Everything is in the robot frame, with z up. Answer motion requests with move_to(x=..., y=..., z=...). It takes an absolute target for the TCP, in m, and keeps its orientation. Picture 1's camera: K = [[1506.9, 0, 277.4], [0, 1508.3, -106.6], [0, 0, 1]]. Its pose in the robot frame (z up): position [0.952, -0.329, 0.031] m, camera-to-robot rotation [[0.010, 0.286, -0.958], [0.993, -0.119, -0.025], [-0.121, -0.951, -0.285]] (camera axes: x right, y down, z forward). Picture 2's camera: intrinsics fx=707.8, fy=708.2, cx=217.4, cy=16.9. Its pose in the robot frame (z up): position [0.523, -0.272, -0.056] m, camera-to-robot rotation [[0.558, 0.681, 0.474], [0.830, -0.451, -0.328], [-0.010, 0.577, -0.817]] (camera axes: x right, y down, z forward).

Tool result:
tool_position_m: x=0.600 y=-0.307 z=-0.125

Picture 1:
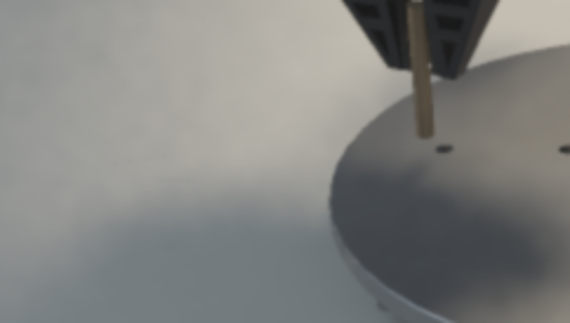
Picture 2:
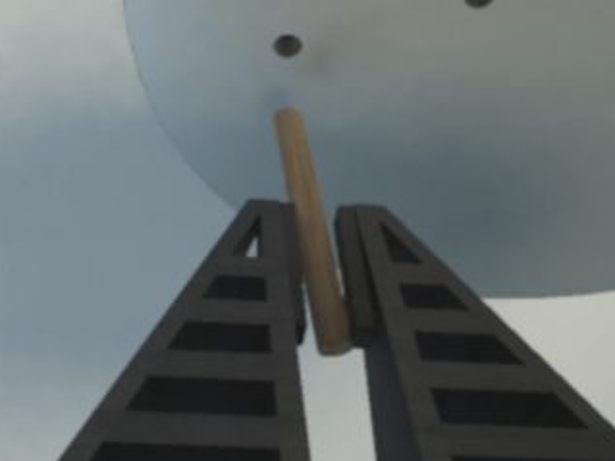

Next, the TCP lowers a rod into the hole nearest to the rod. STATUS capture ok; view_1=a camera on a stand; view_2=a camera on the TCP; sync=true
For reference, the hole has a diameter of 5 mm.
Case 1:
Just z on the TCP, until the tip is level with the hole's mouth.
move_to(x=0.600, y=-0.307, z=-0.133)
